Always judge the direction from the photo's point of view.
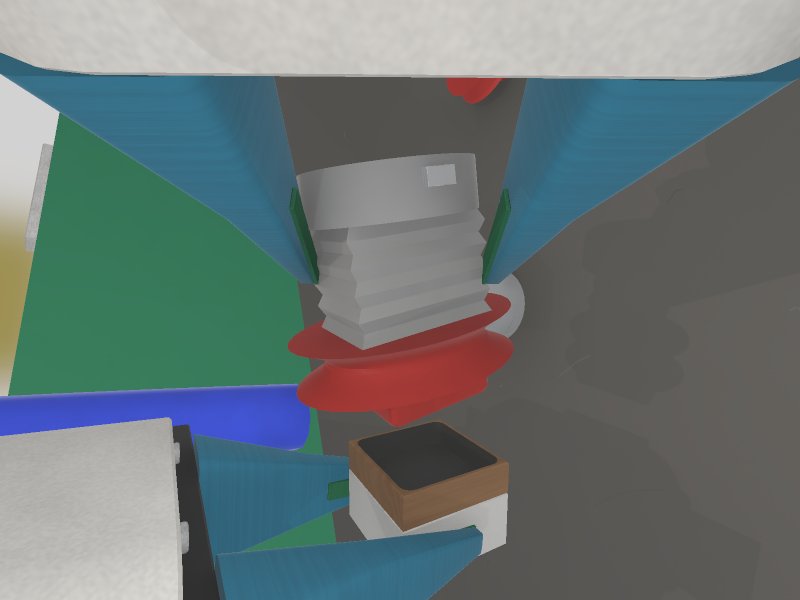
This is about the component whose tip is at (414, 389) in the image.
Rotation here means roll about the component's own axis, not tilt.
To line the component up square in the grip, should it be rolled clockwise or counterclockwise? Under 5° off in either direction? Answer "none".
clockwise

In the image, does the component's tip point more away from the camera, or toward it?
away
